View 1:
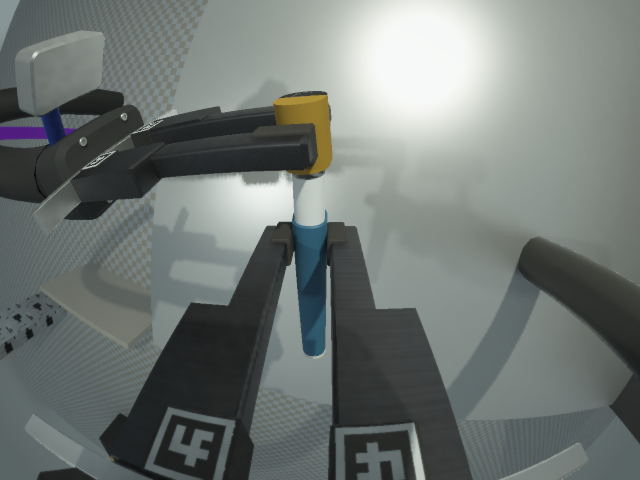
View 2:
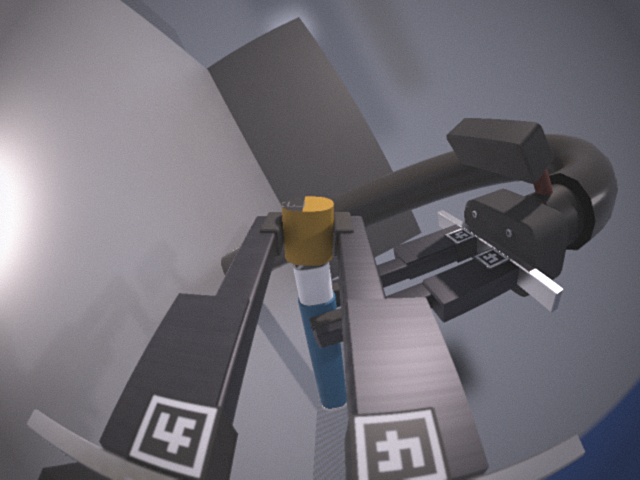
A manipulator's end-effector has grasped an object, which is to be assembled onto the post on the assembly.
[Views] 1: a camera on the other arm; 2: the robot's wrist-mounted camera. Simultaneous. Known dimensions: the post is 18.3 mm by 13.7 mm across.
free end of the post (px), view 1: [308, 171]
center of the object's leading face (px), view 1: [308, 161]
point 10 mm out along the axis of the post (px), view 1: [308, 148]
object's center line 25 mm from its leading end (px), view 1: [301, 103]
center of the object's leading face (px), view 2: [308, 255]
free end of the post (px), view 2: [310, 262]
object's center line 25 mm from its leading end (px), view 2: [307, 208]
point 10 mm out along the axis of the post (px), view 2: [307, 245]
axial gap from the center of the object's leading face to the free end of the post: 4.3 mm
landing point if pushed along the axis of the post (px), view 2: [310, 262]
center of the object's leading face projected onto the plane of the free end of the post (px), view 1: [309, 171]

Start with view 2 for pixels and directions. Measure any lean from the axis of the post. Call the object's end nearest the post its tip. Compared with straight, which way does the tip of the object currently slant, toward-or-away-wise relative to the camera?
Away from the camera

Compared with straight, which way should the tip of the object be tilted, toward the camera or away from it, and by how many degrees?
Toward the camera, 5°

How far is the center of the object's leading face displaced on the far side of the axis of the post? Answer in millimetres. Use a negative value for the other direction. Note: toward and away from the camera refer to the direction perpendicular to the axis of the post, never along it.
0.1

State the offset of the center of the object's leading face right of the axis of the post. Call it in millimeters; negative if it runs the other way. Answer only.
-0.3

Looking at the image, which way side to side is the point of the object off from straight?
Left

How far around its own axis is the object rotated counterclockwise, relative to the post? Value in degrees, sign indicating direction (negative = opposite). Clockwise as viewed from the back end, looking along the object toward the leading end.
-9

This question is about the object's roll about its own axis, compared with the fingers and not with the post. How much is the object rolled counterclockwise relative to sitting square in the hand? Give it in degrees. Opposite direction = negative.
0
